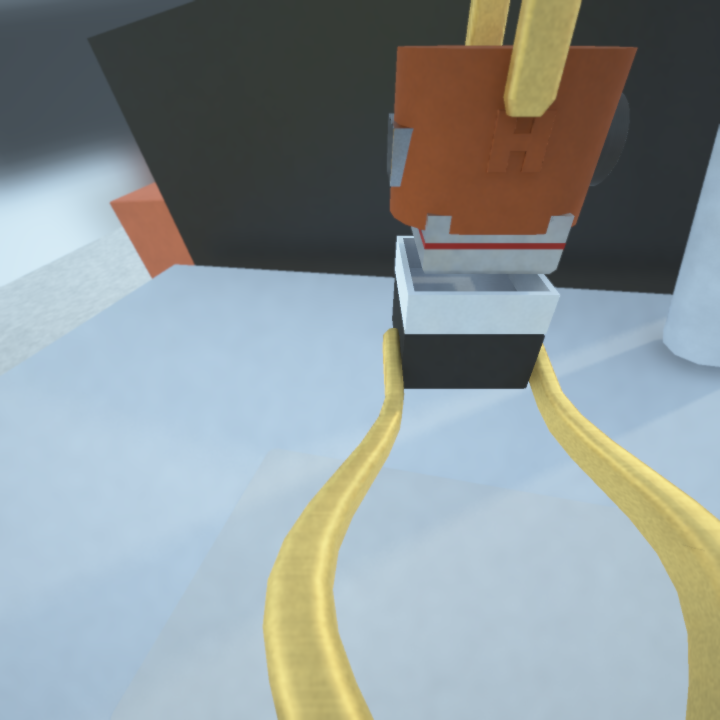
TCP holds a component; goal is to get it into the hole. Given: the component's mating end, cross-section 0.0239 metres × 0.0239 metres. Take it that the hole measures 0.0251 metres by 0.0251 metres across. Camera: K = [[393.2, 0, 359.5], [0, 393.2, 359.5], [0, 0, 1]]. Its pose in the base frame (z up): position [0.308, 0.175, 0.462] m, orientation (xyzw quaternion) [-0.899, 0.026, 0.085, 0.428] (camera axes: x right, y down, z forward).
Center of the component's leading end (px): (473, 247)
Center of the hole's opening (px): (468, 261)
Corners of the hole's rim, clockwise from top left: (402, 238), (510, 238), (550, 291), (414, 291)
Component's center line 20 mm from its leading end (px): (494, 136)
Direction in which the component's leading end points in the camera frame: [0.00, 0.77, 0.63]
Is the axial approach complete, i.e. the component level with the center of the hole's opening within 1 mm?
No
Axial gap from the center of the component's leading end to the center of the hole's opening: 3 mm
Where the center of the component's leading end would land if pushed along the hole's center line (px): (470, 261)
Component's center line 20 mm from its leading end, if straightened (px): (494, 136)
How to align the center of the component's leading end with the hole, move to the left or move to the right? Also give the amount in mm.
Left, 1 mm
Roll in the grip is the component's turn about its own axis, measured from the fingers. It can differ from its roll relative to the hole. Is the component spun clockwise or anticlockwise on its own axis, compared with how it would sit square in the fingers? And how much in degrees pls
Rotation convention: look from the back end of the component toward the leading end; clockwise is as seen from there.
0 degrees
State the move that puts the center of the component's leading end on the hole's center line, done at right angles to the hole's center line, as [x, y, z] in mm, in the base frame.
[-0.5, 0.0, 0.1]
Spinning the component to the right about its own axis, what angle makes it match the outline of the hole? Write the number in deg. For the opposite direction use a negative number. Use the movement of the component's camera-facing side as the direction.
0
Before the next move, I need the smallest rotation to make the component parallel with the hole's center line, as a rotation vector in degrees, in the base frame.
[0, 0, 0]
